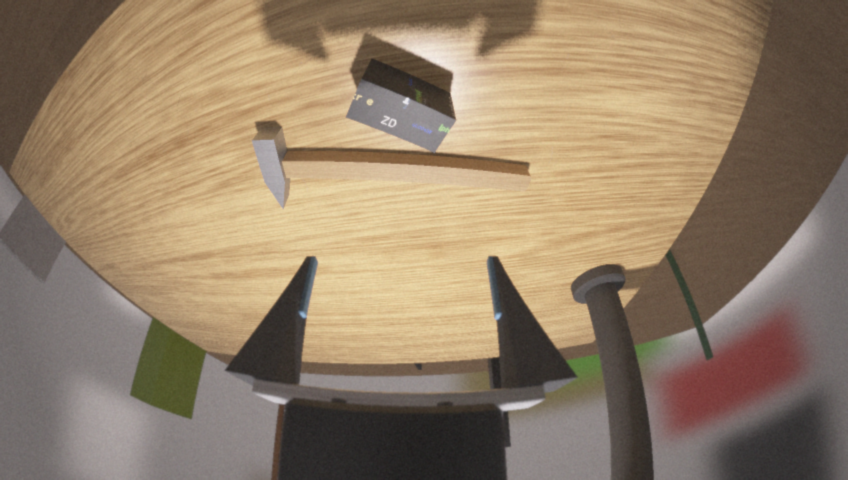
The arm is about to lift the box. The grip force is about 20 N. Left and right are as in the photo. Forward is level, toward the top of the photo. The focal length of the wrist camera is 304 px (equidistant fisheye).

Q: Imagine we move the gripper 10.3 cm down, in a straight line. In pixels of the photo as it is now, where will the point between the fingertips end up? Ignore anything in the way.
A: (407, 138)

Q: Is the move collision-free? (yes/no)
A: yes

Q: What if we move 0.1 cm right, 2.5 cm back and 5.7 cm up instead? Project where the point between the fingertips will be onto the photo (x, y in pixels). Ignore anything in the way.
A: (401, 393)

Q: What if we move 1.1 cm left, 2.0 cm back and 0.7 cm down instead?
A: (383, 269)

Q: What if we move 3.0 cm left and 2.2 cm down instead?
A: (344, 224)

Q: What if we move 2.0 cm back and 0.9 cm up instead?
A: (402, 296)

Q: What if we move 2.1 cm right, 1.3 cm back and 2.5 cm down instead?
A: (442, 235)

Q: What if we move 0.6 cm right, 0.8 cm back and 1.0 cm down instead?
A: (413, 252)

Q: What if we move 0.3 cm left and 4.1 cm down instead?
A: (398, 198)

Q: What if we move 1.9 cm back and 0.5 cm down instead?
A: (403, 271)
